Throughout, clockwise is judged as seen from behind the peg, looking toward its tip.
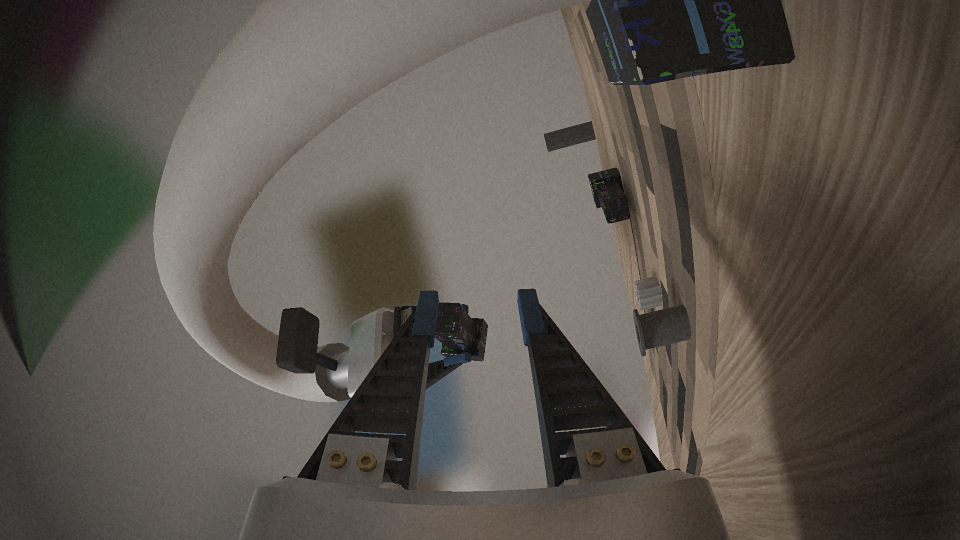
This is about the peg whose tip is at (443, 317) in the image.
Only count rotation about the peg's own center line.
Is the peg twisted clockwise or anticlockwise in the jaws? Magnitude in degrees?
10.6 deg anticlockwise
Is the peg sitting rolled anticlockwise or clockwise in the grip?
anticlockwise
